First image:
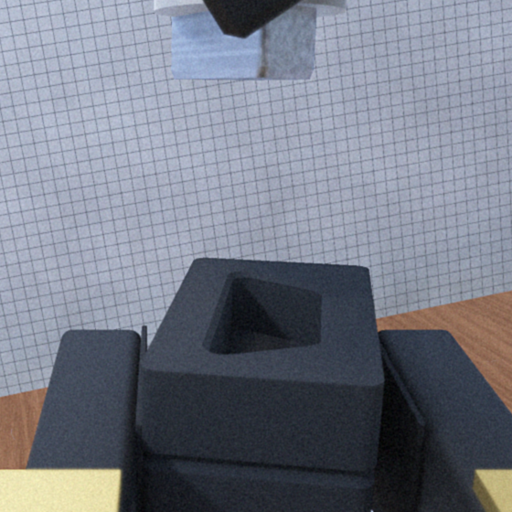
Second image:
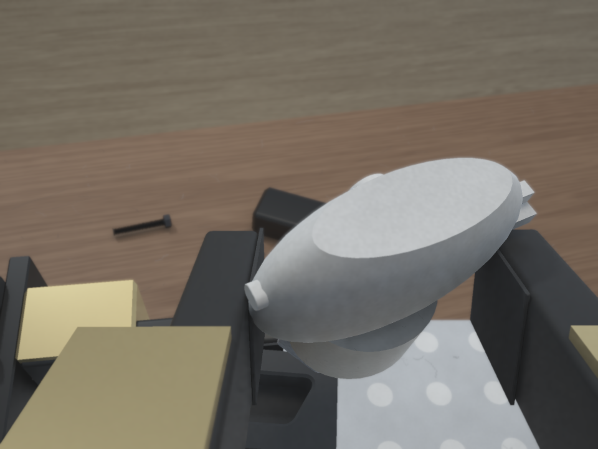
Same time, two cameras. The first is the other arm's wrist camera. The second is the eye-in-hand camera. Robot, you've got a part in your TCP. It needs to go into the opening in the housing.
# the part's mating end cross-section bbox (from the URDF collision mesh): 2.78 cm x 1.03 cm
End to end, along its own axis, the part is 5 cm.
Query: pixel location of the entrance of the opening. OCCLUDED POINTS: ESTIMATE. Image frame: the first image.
[271, 309]
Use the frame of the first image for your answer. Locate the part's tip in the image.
[245, 79]
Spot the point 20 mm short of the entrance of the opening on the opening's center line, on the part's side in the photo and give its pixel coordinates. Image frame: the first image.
[279, 141]
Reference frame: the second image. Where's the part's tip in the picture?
[342, 338]
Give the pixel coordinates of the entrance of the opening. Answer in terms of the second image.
[251, 396]
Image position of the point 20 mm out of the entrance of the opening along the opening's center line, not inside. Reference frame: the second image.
[252, 365]
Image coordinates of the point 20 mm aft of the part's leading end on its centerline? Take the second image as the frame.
[367, 294]
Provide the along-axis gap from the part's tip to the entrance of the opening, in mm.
25
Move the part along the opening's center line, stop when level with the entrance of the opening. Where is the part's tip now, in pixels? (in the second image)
[329, 379]
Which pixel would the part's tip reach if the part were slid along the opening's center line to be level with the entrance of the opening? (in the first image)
[238, 263]
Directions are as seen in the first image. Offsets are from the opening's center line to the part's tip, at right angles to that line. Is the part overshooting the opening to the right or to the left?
left
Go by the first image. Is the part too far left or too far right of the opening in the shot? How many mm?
Left, 4 mm
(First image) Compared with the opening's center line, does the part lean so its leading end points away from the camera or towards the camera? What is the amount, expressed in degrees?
6° towards
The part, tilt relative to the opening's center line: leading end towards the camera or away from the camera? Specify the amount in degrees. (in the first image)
6° towards
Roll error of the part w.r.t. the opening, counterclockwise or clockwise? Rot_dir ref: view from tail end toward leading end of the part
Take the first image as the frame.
counterclockwise
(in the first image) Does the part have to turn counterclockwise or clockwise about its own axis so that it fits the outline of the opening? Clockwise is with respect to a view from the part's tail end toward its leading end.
clockwise
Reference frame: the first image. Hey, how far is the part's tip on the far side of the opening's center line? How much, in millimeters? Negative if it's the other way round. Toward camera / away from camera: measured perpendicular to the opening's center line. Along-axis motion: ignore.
19
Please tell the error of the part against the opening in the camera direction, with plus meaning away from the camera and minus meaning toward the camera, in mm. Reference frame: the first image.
+19 mm
